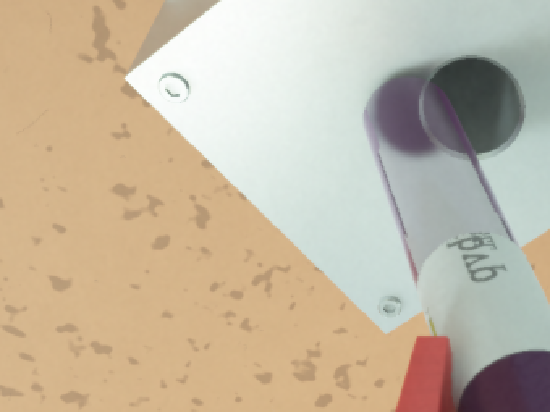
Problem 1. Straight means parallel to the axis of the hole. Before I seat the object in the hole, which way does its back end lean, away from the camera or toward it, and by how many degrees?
Away from the camera, by 4 degrees.
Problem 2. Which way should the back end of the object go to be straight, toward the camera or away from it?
Toward the camera, by 4°.
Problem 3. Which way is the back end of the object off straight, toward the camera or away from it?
Away from the camera, by 4°.
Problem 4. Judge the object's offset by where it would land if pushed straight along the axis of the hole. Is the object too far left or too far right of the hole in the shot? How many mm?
Left, 12.1 mm
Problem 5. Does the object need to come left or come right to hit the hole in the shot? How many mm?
Right, 12.1 mm
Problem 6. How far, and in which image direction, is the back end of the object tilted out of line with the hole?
8° to the right
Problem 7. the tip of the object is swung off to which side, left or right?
left
